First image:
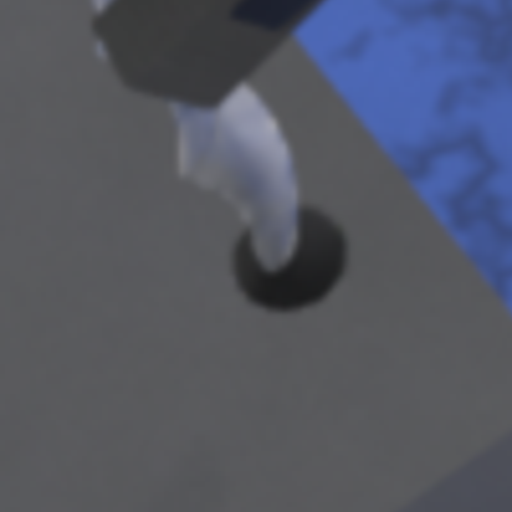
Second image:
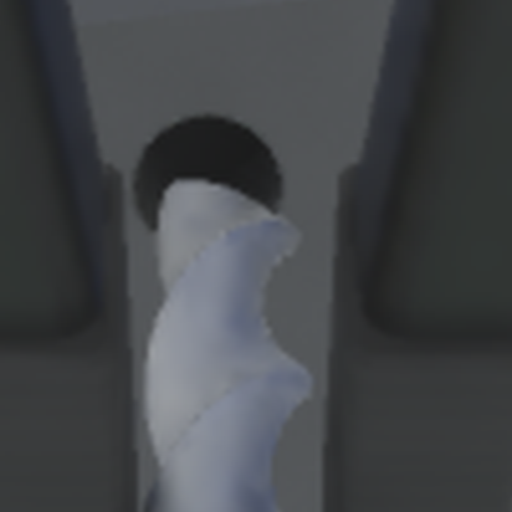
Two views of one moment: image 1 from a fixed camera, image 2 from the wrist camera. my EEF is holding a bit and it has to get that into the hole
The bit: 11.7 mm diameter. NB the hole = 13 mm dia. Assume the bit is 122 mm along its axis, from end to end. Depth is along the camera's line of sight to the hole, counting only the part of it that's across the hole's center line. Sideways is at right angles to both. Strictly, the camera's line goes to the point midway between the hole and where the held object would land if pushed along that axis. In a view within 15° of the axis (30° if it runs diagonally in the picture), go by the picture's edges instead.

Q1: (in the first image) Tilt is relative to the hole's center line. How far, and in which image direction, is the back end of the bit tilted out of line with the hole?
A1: 3° to the left
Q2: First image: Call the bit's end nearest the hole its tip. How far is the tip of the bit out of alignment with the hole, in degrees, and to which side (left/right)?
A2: 3 degrees, right
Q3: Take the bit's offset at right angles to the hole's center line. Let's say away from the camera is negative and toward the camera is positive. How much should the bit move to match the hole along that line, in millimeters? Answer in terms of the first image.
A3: -2 mm
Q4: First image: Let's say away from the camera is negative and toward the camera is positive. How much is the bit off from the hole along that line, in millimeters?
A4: +2 mm
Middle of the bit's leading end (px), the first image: (275, 223)
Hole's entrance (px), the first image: (288, 256)
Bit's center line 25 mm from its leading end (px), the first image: (211, 124)
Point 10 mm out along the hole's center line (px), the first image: (268, 216)
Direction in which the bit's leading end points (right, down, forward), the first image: [0.29, 0.49, 0.82]
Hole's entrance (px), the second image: (207, 189)
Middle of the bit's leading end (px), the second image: (228, 221)
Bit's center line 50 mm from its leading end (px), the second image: (230, 488)
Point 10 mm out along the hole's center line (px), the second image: (206, 220)
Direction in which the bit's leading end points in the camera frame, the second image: [0.00, -0.45, 0.89]
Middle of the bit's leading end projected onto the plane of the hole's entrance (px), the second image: (227, 186)
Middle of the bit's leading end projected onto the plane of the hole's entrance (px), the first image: (297, 267)
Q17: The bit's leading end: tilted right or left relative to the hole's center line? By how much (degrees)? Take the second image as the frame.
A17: 0°
